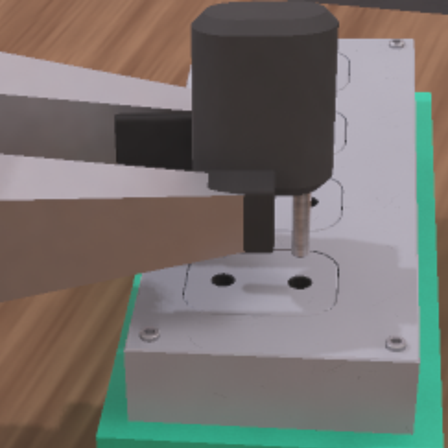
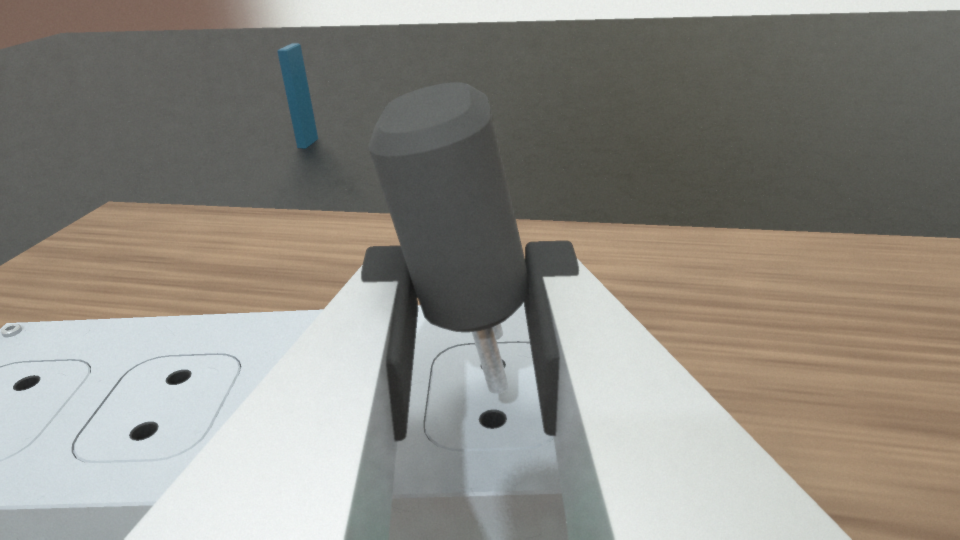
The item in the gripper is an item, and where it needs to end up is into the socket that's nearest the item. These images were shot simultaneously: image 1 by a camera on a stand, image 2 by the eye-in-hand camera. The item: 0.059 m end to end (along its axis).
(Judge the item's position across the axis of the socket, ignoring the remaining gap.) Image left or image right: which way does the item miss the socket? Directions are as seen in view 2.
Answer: Image right
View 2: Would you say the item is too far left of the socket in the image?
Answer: No
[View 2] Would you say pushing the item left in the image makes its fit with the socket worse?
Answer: No
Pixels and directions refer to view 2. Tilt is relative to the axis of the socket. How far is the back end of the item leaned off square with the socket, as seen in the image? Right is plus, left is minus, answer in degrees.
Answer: -9°
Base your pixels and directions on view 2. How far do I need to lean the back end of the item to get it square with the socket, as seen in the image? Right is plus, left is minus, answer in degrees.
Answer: 9°
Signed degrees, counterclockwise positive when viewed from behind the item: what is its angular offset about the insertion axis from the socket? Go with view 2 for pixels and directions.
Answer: +3
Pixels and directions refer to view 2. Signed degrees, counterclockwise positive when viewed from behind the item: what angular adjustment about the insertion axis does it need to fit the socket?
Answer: -3
